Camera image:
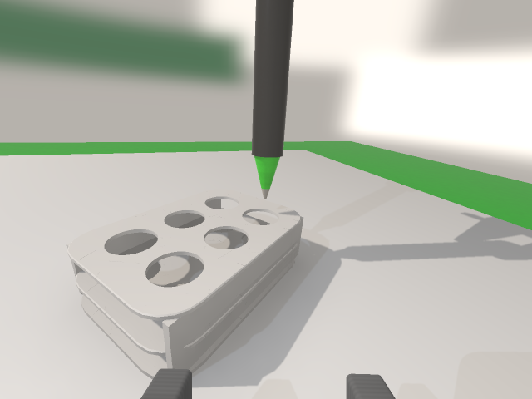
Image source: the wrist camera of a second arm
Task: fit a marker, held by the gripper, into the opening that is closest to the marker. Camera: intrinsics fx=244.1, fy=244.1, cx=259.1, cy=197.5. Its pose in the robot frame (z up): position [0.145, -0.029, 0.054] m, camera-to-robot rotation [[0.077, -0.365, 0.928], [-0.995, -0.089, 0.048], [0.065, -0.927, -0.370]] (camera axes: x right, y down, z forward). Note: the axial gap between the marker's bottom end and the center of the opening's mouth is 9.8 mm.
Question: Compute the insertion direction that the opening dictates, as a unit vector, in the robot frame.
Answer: [0.00, 0.00, -1.00]
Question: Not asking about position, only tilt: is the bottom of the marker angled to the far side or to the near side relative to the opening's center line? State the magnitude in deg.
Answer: 2 deg to the near side
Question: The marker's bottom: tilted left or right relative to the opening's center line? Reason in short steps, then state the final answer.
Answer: Bottom at (265, 198)
50 mm back along its center line: (269, 108)
If it were straight, that would be at (272, 108)
The difference has a component of 2.6 px left
At about 1.93 px/mm, that's 2.6 / 1.93 = 1.3 mm
Its rear end leans asin(1.3 / 50) = 1° that way, so its bottom points right
Answer: right
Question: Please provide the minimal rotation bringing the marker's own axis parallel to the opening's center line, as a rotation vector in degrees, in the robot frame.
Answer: [2, -2, 0]
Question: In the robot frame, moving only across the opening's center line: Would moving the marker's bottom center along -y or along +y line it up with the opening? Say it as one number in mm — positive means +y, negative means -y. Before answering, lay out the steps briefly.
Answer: Move right ≈ -1.7 mm, along [0.03, -1.00, 0.00]
Move to the far side ≈ -4.5 mm, along [1.00, 0.03, 0.00]
y: -1.7 × -1.0 + -4.5 × 0.03 = 1.6 mm
Answer: 1.6
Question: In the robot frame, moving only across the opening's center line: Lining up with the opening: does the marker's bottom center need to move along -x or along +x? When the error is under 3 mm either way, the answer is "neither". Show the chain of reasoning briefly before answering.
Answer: Move right ≈ -1.7 mm, along [0.03, -1.00, 0.00]
Move to the far side ≈ -4.5 mm, along [1.00, 0.03, 0.00]
x: -1.7 × 0.03 + -4.5 × 1.0 = -4.6 mm
Answer: -x
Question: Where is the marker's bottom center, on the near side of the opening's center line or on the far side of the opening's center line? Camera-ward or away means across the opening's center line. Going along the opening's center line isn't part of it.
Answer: far side
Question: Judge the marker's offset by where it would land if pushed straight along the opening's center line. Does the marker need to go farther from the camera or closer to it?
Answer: Closer to the camera, by 4.5 mm.
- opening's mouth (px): (260, 216)
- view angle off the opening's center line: 64 deg
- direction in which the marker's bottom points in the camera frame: [-0.04, 0.94, 0.34]
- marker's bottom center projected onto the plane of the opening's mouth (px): (263, 213)
